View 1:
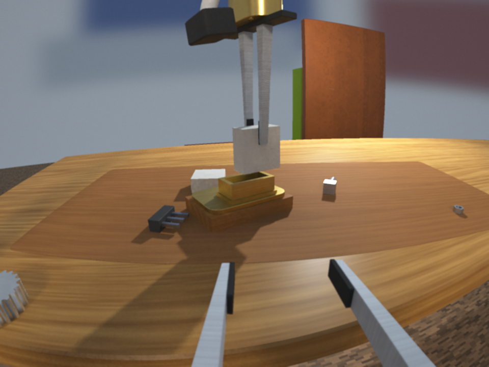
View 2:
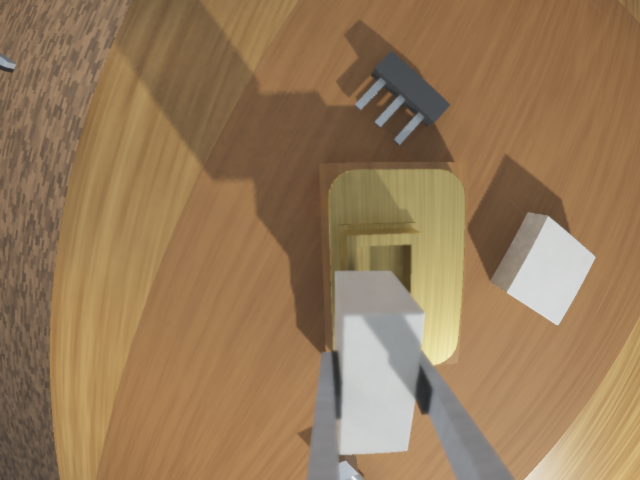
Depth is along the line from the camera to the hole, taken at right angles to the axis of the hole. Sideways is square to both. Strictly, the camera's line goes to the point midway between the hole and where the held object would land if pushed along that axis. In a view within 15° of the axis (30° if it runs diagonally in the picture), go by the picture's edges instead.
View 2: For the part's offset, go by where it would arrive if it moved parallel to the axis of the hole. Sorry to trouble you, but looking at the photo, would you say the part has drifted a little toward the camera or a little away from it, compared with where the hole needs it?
away

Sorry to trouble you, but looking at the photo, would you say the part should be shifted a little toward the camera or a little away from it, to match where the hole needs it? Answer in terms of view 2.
toward

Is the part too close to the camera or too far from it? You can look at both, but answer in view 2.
Too far

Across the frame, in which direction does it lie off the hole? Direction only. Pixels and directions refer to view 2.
left

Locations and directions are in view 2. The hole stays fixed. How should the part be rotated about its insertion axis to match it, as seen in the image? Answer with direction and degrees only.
counterclockwise 2 degrees
